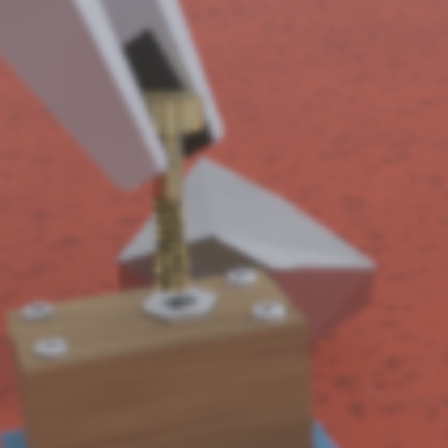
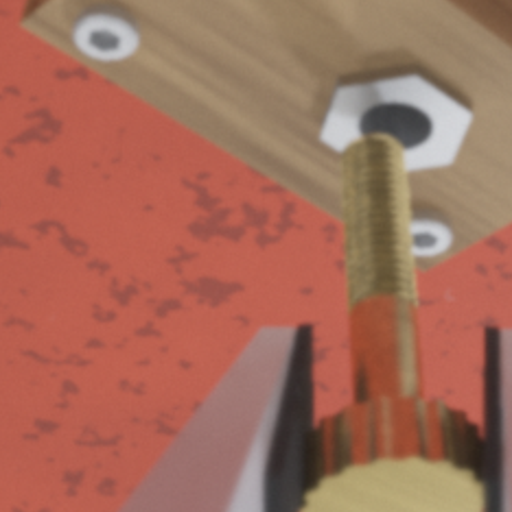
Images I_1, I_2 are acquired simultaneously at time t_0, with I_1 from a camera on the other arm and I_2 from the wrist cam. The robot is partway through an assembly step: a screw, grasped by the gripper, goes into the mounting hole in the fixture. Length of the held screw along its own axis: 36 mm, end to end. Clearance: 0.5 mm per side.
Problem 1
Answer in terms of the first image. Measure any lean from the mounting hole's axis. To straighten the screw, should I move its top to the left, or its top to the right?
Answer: Top to the left

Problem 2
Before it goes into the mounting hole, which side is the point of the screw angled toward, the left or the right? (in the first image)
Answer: It's angled toward the left.

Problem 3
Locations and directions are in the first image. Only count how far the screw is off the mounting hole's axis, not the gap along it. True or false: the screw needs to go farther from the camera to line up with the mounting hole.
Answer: True

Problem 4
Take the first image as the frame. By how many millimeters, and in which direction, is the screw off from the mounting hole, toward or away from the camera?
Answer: 2 mm toward the camera

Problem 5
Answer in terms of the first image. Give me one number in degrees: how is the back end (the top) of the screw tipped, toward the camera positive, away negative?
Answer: -5°
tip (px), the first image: (172, 289)
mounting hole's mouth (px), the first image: (179, 301)
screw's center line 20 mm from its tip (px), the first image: (167, 183)
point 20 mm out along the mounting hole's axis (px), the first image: (169, 199)
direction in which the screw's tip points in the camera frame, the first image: [0.05, 0.96, 0.28]
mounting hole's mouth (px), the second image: (395, 126)
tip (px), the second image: (372, 153)
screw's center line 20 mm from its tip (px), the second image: (384, 337)
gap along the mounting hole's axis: 3 mm
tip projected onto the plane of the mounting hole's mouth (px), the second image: (374, 126)
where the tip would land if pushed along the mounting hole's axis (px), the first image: (174, 305)

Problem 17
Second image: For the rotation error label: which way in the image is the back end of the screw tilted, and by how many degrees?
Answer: Right, 6°
